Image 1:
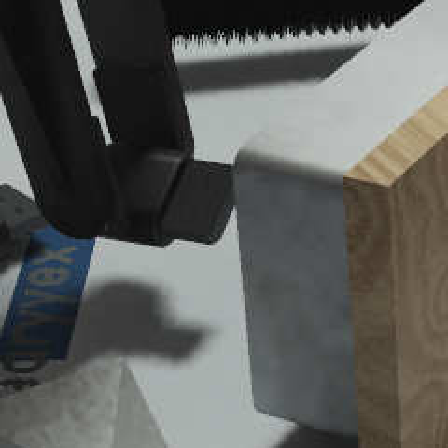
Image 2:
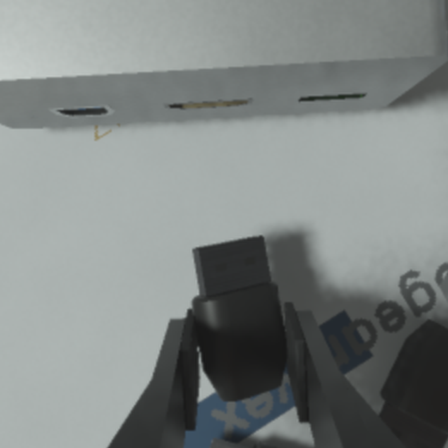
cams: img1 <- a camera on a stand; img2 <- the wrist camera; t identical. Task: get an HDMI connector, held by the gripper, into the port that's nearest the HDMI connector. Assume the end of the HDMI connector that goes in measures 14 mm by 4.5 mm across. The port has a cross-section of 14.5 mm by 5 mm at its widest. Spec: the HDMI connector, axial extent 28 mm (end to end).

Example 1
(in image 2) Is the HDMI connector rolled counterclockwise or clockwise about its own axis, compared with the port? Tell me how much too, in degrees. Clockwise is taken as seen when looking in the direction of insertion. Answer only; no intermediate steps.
clockwise, 28.2 degrees
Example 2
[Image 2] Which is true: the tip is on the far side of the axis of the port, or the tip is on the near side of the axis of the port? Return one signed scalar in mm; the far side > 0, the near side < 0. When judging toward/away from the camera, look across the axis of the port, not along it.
4
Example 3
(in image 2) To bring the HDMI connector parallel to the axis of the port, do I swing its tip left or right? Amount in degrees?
right, 6.3 degrees
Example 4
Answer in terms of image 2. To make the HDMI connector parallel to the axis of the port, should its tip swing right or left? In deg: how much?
right, 6.3 degrees
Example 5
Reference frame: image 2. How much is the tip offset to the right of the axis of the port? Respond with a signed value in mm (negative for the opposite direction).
2
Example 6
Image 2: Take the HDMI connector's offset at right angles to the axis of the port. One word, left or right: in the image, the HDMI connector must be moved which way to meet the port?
left
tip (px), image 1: (227, 208)
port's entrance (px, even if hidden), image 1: (368, 215)
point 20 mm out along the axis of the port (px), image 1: (260, 190)
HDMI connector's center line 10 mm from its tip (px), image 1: (172, 199)
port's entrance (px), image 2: (208, 104)
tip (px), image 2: (226, 241)
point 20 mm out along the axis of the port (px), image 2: (215, 212)
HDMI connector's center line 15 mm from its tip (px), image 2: (239, 321)
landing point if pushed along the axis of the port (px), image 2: (218, 107)
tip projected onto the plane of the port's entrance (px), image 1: (364, 241)
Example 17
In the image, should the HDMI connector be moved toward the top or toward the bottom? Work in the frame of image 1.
Top
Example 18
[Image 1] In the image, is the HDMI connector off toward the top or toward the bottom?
Bottom
